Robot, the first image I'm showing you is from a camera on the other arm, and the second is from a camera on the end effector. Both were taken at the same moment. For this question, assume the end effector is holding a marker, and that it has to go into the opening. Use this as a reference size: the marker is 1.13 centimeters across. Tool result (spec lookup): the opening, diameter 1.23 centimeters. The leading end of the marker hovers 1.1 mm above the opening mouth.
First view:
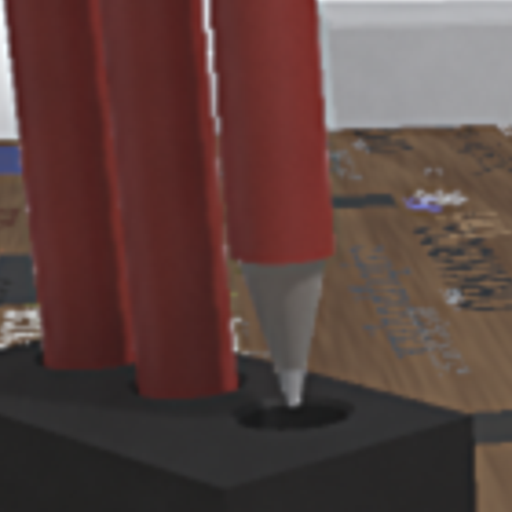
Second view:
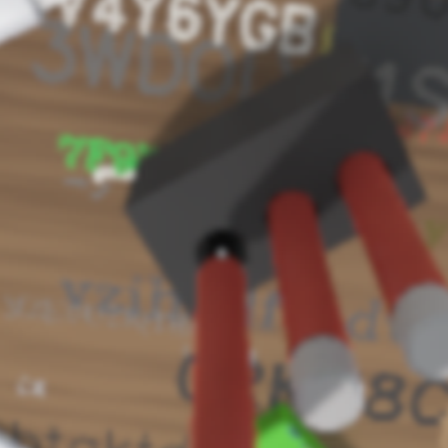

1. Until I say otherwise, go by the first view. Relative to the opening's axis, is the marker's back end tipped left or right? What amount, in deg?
0°

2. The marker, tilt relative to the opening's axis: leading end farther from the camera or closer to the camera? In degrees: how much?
0°
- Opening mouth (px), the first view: (293, 412)
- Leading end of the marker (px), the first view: (293, 403)
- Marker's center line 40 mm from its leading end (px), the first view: (265, 38)
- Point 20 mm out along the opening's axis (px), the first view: (280, 236)
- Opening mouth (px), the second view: (222, 253)
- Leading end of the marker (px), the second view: (221, 255)
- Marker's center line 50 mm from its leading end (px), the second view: (222, 338)
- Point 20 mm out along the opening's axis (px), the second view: (222, 282)
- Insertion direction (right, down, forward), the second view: [-0.01, -0.51, 0.86]
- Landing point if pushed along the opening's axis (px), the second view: (221, 253)
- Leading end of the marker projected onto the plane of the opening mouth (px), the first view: (294, 413)
